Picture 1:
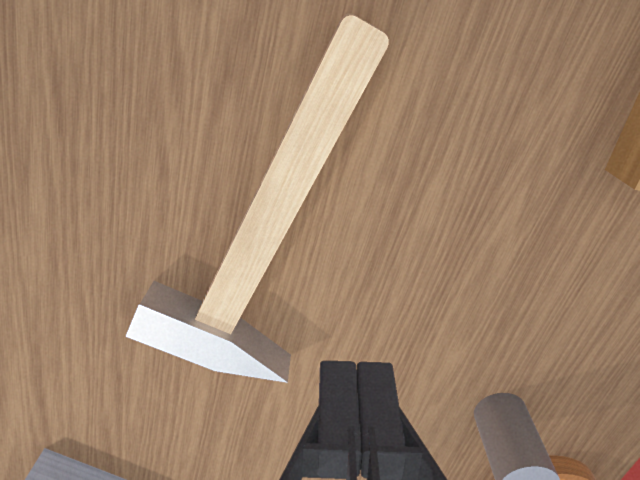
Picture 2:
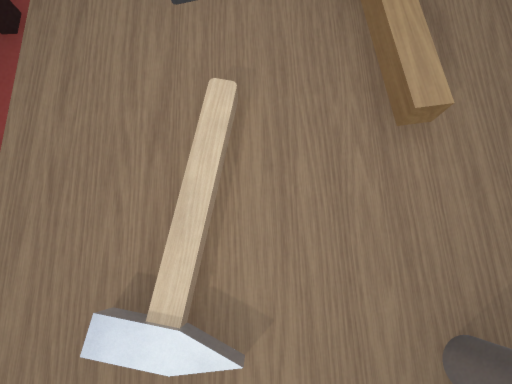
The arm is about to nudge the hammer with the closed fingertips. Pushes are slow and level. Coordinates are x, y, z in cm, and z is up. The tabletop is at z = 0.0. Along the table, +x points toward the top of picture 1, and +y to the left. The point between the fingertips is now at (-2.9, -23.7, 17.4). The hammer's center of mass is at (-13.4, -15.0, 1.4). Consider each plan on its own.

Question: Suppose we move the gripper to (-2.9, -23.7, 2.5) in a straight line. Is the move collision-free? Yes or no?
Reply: Yes

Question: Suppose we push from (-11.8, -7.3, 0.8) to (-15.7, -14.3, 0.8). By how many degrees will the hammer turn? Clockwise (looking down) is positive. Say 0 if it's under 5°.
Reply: -29

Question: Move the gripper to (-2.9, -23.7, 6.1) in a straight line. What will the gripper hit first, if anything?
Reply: Nothing

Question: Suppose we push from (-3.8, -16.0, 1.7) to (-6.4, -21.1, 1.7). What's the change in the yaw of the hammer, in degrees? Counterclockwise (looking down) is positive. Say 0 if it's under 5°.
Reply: -22

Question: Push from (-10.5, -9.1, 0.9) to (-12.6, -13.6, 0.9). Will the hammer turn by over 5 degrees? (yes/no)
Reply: no
